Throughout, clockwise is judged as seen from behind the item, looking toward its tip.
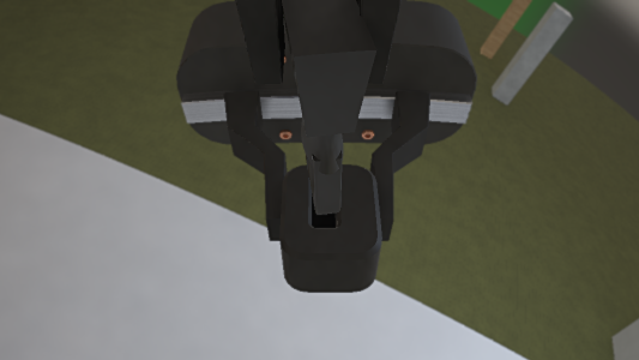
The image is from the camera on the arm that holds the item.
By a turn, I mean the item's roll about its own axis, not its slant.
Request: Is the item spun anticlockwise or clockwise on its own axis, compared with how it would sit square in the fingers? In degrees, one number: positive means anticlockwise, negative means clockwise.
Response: 8
